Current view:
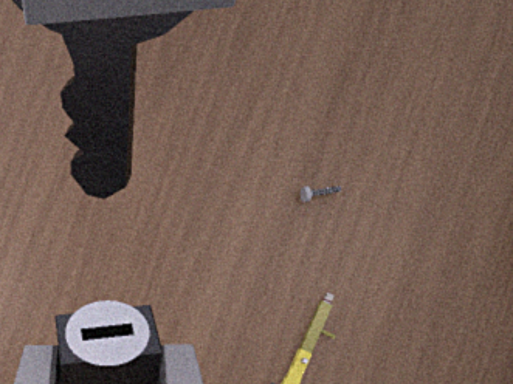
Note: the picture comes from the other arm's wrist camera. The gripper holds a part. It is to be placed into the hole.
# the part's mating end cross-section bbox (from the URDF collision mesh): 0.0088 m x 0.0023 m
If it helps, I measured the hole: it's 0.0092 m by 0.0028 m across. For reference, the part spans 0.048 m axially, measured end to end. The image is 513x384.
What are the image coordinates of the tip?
x=98, y=191
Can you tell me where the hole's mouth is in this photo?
x=107, y=331
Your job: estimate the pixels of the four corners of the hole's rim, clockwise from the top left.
x=80, y=328, x=131, y=323, x=134, y=335, x=82, y=341
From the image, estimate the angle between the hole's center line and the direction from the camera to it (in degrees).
40°
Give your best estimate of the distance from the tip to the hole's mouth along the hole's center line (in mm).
27.4 mm
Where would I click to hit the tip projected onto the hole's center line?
x=107, y=205
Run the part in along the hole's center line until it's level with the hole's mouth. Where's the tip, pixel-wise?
x=100, y=319
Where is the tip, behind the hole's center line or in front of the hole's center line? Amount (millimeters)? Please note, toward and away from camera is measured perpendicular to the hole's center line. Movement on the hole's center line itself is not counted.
behind, 2.9 mm
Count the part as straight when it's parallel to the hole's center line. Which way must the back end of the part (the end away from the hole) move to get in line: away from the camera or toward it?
Away from the camera
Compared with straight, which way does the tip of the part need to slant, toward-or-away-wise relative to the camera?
Toward the camera
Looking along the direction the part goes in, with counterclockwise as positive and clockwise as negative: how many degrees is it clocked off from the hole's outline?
-27°
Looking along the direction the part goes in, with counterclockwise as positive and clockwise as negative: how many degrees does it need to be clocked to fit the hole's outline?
27°
